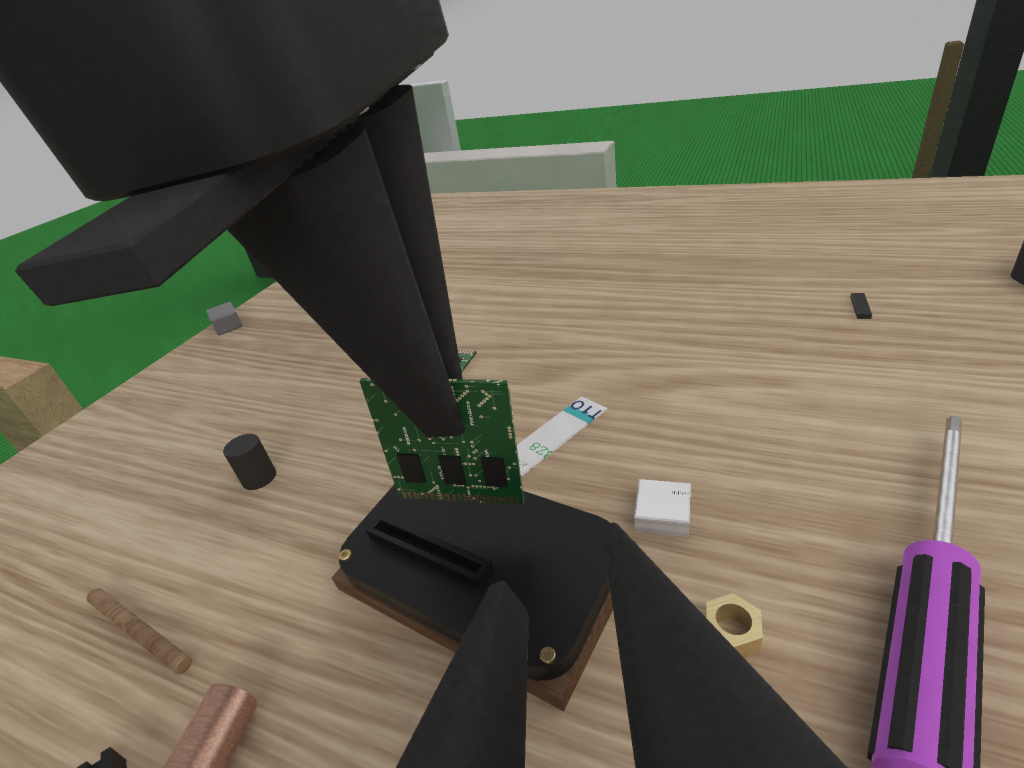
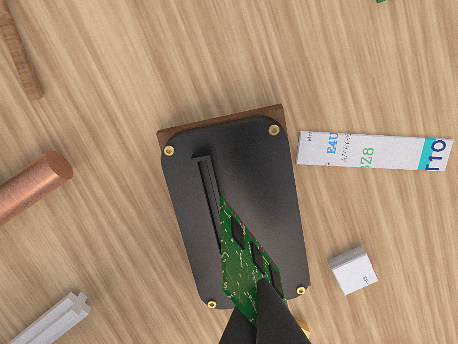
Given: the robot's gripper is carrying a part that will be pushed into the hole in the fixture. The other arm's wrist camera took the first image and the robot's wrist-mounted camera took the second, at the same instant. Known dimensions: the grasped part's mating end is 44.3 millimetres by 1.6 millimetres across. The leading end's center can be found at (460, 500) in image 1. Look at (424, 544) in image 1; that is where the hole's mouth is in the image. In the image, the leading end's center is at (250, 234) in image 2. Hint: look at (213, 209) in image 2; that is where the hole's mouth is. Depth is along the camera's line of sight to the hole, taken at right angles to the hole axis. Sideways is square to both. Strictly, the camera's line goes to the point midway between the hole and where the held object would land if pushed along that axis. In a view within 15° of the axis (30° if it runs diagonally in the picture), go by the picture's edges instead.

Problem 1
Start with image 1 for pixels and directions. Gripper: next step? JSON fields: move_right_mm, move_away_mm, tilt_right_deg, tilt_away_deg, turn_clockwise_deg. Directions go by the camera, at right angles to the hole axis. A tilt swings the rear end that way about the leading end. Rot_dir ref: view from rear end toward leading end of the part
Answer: {"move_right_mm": -17.2, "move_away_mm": -1.5, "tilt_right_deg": -4, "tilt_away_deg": 2, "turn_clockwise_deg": 22}
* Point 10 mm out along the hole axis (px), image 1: (416, 526)
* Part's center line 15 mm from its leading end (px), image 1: (453, 470)
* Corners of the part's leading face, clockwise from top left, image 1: (401, 494), (523, 501), (522, 505), (400, 498)
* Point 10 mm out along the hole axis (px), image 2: (212, 220)
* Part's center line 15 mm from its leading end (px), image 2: (254, 256)
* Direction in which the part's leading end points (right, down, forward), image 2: [-0.04, -0.42, 0.91]
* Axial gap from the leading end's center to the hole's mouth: 11.4 mm
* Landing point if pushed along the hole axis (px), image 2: (249, 221)
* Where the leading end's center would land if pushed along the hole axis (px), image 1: (468, 520)
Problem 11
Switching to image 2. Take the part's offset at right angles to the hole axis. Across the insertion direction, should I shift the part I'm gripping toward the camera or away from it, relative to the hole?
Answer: I should shift it toward the camera.
